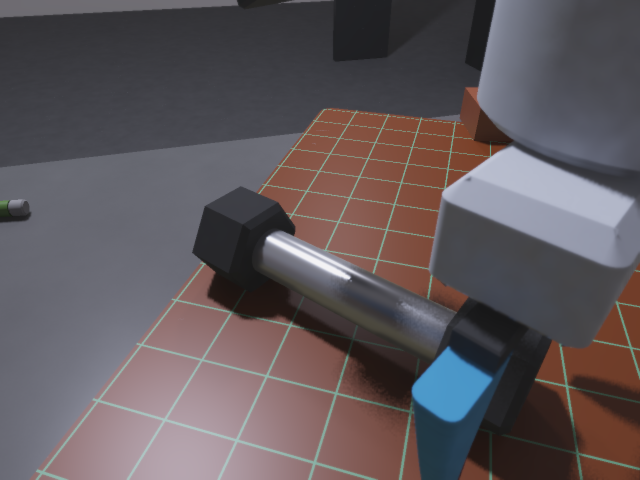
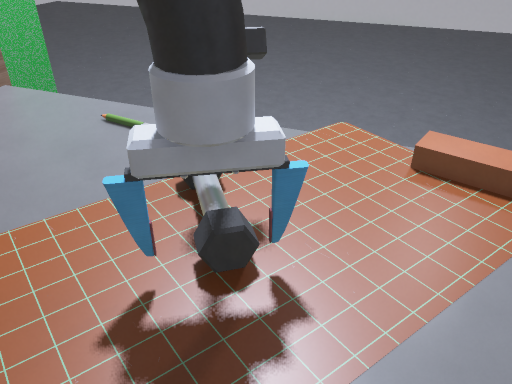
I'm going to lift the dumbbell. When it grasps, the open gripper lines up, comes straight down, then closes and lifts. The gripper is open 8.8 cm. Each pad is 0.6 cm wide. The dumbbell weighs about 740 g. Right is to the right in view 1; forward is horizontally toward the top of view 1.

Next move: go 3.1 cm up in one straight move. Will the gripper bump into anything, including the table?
No.
